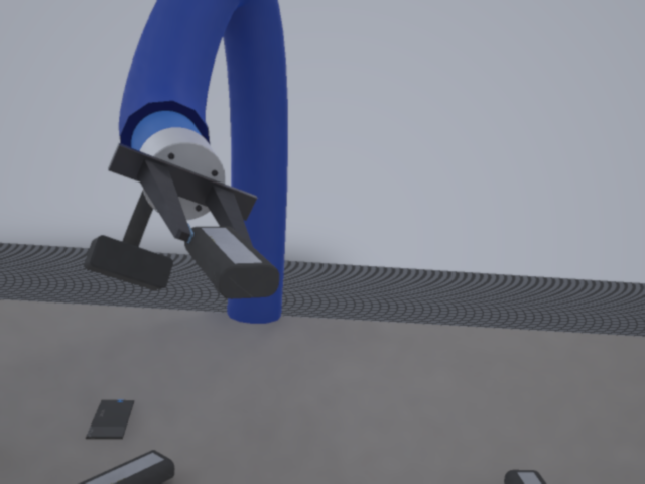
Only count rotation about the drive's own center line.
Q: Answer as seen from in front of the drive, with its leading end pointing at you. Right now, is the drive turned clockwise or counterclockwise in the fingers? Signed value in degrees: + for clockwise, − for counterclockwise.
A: -19

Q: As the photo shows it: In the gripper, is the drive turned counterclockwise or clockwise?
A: Counterclockwise
